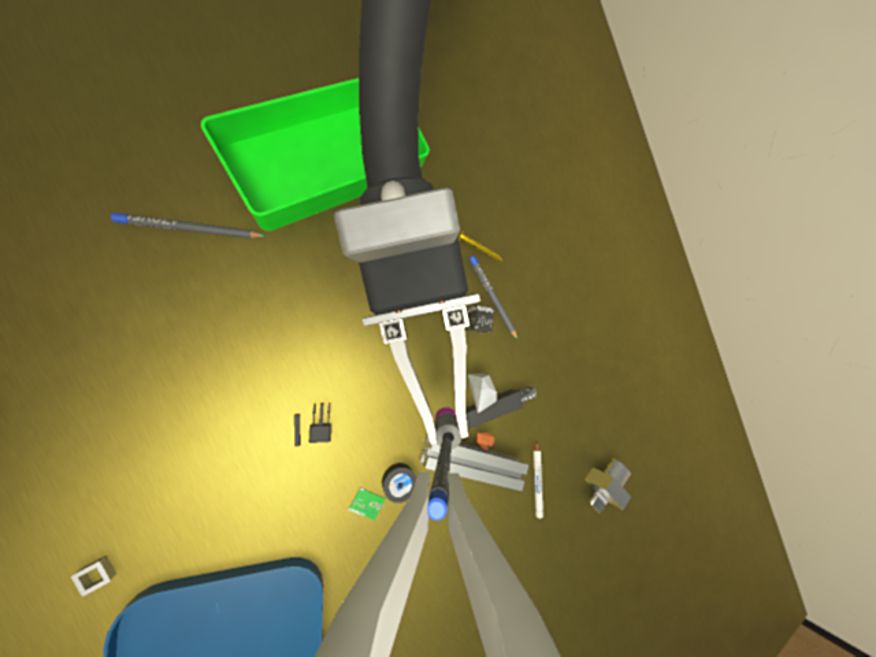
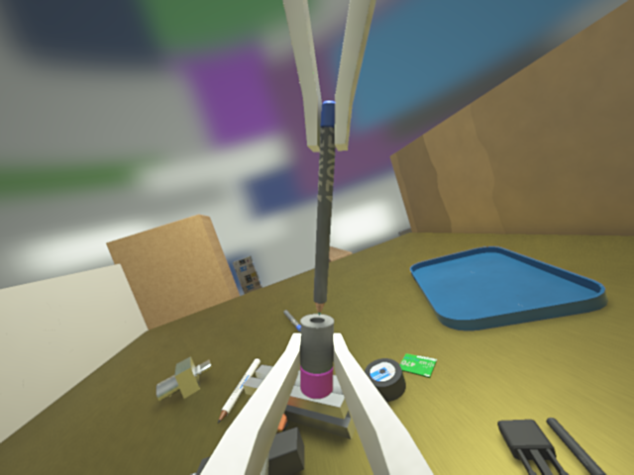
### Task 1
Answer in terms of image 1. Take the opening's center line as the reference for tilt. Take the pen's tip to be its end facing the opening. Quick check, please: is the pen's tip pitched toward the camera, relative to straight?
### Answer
No
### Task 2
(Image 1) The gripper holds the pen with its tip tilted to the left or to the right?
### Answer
The tip is tilted to the right.
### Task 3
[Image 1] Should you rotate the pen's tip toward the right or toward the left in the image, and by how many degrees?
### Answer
Toward the left, 3.3°
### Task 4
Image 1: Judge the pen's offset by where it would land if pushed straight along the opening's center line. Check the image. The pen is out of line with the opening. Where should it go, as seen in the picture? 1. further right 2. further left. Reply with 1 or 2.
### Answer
1
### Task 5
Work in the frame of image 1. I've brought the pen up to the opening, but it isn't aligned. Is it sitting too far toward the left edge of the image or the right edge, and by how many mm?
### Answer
The left edge, 1.2 mm
